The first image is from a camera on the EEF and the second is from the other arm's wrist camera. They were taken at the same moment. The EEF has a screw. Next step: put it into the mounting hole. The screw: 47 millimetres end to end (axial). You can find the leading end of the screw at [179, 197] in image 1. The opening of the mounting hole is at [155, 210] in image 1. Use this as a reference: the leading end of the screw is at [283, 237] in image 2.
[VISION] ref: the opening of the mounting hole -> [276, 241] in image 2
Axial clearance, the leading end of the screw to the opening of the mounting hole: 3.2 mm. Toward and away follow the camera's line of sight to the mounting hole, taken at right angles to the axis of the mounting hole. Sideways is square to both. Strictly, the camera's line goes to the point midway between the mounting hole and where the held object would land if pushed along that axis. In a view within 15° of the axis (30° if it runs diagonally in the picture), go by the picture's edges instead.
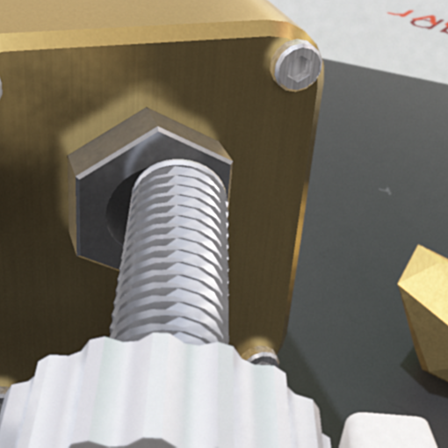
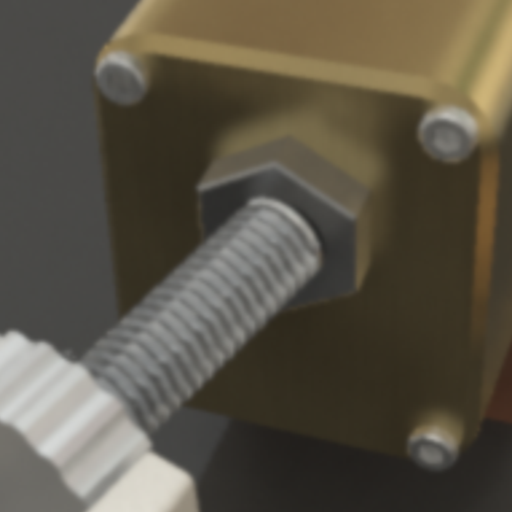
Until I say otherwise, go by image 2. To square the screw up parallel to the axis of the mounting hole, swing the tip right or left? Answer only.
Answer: Left
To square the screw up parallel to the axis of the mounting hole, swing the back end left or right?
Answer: Right
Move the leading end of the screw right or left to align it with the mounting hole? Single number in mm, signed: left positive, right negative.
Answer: 0.5
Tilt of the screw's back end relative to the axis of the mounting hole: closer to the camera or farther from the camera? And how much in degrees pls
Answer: Farther, 13 degrees
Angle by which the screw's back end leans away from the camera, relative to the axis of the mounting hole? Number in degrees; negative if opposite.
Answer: 13
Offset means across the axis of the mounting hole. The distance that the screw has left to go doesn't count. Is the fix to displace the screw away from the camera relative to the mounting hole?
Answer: Yes
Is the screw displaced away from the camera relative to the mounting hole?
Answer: No
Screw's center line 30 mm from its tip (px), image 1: [165, 384]
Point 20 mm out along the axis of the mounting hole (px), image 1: [202, 305]
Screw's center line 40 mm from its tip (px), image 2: [57, 451]
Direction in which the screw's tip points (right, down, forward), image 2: [0.63, -0.60, 0.49]
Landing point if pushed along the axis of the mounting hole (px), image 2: [291, 221]
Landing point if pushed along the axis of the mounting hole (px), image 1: [172, 184]
